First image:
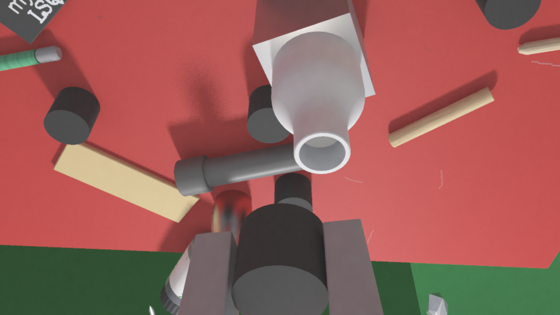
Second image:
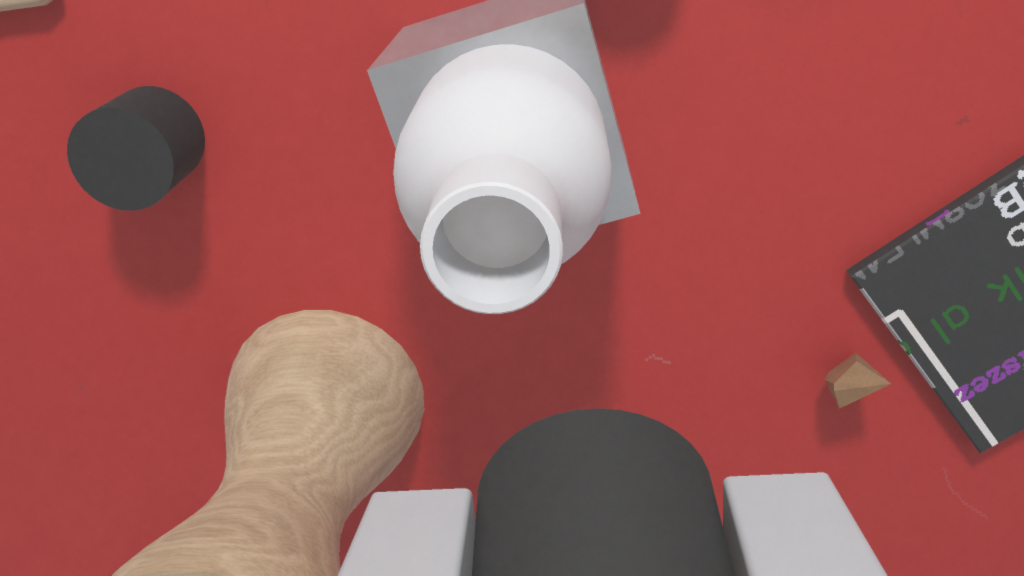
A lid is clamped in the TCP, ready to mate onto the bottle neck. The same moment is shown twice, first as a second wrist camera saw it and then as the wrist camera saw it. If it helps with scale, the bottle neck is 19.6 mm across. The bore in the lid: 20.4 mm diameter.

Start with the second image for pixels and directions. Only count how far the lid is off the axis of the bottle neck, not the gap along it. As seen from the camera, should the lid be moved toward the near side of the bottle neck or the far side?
near
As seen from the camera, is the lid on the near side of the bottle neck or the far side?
far
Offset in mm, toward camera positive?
-9 mm
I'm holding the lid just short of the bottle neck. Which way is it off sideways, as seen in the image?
Right.
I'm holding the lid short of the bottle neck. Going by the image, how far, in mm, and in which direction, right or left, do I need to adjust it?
13 mm, left
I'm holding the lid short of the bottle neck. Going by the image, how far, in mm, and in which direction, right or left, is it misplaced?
13 mm, right
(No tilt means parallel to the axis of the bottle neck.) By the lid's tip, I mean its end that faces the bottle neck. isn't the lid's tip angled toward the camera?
yes
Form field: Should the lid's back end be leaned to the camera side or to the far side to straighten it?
The back end should be leaned 5° to the camera side.
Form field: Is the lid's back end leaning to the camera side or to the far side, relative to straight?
The back end leans 5° to the far side.
